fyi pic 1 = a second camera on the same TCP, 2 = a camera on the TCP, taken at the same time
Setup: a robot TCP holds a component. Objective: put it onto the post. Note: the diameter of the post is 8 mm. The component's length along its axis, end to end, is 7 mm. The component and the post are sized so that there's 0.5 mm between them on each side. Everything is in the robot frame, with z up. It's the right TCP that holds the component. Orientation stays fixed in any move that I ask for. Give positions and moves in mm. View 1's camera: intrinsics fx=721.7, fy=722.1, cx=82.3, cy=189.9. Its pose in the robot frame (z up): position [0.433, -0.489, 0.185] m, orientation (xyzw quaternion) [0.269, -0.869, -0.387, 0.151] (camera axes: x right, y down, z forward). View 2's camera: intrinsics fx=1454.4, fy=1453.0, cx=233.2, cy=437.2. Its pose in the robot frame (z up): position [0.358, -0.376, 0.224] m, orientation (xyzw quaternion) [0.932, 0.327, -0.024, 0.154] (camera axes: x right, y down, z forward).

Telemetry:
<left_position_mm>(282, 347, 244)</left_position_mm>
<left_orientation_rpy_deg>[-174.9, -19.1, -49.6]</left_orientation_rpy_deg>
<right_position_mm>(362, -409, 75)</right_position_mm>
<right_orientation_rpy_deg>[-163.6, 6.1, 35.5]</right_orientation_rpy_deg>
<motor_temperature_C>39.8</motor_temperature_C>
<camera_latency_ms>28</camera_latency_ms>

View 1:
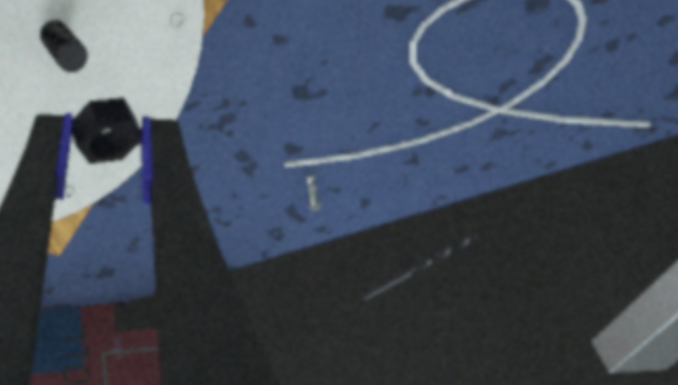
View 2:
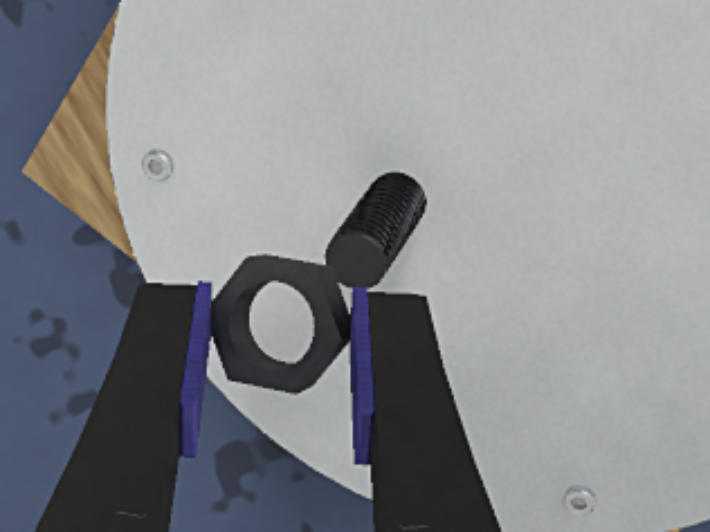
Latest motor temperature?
39.8 C
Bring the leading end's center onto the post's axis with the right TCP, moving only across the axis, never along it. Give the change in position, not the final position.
(3, -4, -2)
